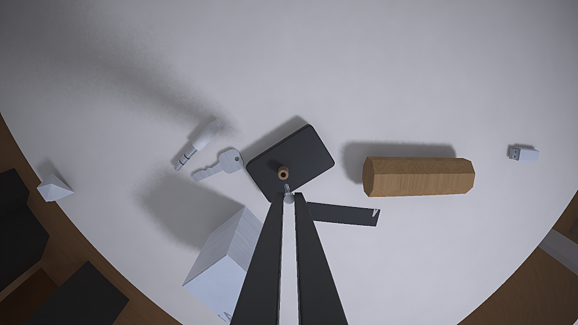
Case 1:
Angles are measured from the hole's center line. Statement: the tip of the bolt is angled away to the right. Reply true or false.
false
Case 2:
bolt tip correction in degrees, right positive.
6.6
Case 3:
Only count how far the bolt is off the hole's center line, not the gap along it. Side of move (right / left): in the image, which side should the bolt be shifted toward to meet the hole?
Left
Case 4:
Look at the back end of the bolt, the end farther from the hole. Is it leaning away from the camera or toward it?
Away
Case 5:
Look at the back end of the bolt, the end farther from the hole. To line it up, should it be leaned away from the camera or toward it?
Toward it
